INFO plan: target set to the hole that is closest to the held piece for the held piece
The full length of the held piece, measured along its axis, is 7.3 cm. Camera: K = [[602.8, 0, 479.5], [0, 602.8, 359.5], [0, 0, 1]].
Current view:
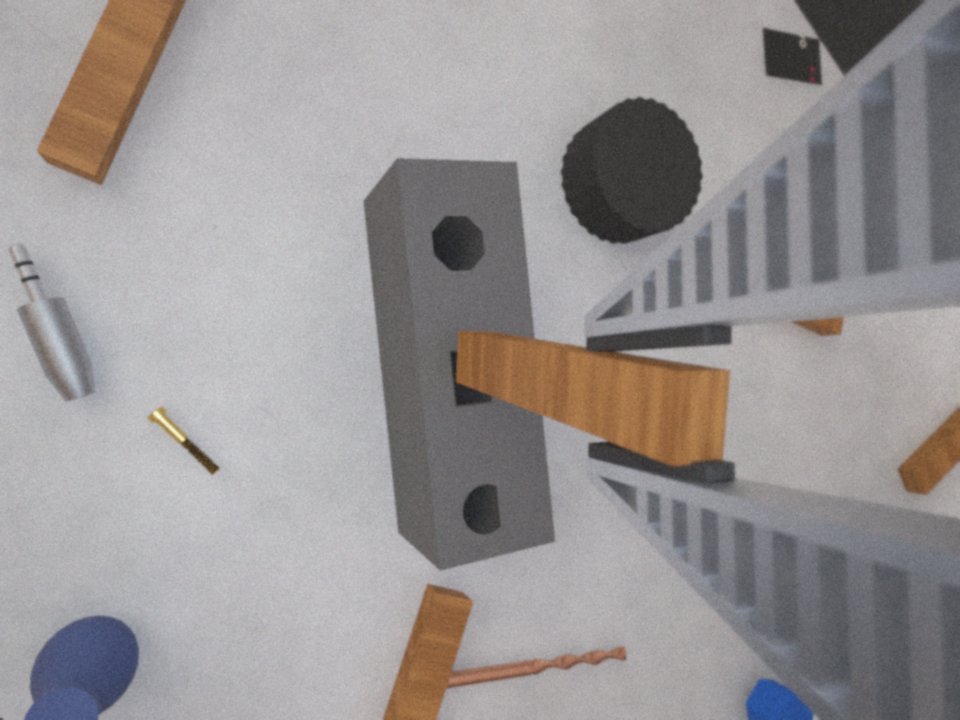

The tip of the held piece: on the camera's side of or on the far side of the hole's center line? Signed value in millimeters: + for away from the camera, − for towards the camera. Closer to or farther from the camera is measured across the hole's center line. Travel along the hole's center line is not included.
-0.3
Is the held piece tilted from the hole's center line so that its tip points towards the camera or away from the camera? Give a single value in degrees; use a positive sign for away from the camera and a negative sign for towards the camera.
-1
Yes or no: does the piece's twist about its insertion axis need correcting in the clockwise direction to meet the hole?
No
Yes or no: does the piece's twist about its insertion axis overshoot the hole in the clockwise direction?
Yes
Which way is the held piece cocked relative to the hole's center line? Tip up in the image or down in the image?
Up
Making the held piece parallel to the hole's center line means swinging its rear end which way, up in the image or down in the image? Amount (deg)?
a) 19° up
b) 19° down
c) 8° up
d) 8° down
c
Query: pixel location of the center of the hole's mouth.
(472, 376)
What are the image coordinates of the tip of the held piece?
(473, 356)
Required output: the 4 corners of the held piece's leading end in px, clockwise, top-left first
(458, 331), (490, 331), (488, 381), (456, 382)
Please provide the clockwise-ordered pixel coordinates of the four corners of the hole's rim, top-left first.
(451, 351), (487, 348), (492, 401), (457, 406)
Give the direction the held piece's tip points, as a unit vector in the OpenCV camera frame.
[-0.41, -0.11, 0.91]
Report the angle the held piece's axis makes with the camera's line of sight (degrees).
24
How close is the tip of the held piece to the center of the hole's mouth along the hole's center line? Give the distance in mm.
2.1 mm
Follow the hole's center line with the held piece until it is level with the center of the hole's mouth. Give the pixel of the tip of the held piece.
(470, 356)
